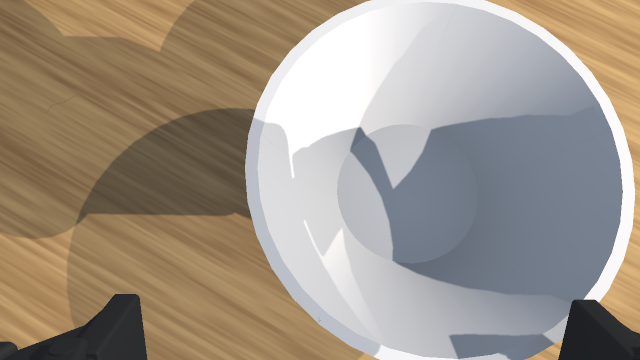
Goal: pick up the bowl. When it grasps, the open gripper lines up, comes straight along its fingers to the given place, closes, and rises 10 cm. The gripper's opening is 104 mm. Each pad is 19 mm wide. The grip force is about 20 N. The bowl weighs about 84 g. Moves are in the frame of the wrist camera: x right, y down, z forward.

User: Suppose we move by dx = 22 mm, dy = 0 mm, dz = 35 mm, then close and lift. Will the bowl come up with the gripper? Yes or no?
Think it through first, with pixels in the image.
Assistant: Open fingertips: (255, 291) and (567, 295)
Their height above the table: 16 mm
Way in: clear.
The fingers overlap it by 34 mm from their tips.
They meet a corner or a slope.
That's too steep for friction to hold.
Answer: No
